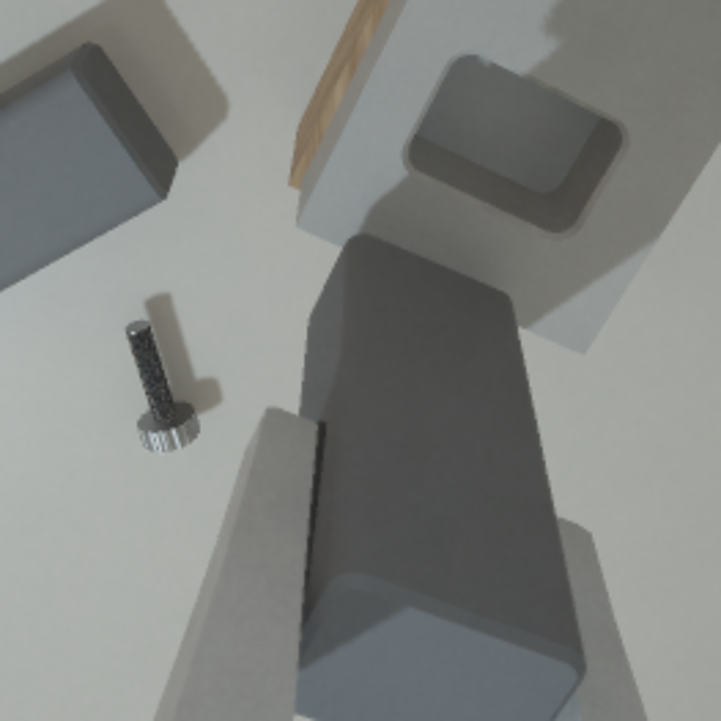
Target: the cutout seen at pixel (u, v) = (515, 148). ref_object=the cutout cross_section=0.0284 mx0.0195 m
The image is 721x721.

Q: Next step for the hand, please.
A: Shift the grasped peg 19.2 mm right and 22.0 mm closer to the camera. Then push it straight in.

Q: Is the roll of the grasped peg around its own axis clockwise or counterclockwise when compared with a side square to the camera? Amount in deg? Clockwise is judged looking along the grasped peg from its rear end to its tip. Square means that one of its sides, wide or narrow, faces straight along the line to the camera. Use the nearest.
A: Clockwise, 28°

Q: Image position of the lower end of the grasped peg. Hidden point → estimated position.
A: (410, 311)

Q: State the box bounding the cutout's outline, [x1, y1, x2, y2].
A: [400, 48, 631, 242]

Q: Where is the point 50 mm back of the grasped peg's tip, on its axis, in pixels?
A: (419, 498)

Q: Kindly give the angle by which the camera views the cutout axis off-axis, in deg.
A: 20°

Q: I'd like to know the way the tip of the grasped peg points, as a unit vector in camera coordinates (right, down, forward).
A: [-0.02, -0.48, 0.88]

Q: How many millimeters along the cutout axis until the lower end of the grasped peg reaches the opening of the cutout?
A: 4.2 mm

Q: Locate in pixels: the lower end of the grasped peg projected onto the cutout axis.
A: (518, 158)

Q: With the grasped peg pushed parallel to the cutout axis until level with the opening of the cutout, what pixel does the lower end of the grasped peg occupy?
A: (409, 299)
